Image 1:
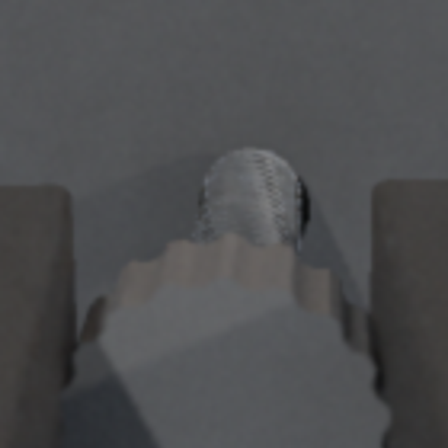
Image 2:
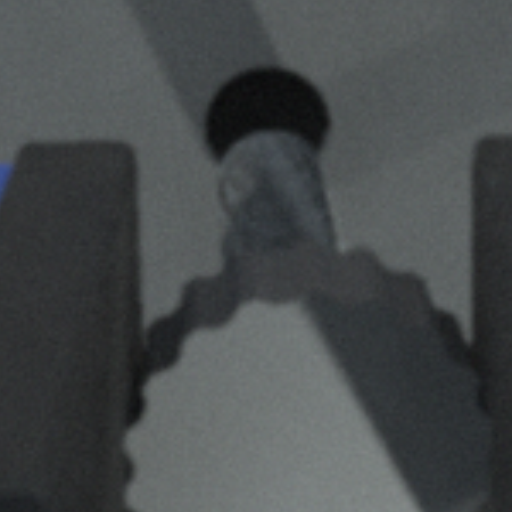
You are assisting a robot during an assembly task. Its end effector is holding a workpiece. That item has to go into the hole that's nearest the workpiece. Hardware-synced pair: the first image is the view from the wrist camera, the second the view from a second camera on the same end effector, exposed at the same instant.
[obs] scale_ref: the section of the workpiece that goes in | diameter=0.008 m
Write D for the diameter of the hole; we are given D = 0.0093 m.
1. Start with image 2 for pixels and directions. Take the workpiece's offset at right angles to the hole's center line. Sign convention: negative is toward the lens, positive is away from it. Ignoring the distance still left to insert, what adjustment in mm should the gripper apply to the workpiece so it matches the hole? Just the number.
-2.8
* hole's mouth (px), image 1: (254, 209)
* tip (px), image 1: (251, 192)
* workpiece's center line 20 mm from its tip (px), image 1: (238, 301)
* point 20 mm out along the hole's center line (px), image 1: (242, 317)
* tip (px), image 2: (271, 180)
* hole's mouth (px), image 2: (267, 126)
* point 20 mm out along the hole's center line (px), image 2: (284, 241)
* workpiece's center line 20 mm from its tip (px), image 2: (289, 308)
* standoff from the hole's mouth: 3.4 mm
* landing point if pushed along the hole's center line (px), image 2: (268, 162)
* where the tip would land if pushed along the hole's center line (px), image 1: (253, 177)
